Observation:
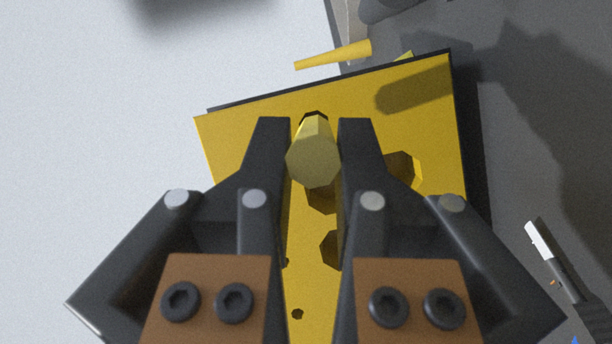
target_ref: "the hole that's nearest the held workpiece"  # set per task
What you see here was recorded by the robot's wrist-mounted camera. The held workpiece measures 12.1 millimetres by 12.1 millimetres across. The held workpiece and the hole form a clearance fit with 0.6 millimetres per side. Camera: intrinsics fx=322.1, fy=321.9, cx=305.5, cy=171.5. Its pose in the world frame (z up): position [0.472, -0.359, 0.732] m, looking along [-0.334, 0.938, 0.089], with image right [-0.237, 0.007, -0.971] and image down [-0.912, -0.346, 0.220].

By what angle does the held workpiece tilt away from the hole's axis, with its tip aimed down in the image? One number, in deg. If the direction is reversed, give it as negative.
0
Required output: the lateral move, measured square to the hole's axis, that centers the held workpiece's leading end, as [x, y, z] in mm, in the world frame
[0.1, 0.0, 0.2]
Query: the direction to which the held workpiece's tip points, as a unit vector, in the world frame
[-0.10, 0.99, -0.01]
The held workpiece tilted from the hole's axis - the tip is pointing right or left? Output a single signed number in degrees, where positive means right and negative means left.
0
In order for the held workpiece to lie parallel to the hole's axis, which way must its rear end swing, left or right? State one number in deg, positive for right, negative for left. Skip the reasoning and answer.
0
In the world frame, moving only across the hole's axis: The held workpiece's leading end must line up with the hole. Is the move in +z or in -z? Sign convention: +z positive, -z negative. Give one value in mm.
0.2
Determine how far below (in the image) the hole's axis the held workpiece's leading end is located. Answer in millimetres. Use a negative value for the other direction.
0.1
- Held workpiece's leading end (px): (315, 131)
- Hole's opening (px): (314, 126)
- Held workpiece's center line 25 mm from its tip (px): (314, 141)
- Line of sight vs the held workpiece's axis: 7°
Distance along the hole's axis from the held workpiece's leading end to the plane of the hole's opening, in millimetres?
Can't tell exactly when looking along the axis: roughly 12 to 27 mm. A side view would help.
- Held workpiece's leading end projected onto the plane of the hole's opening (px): (315, 126)
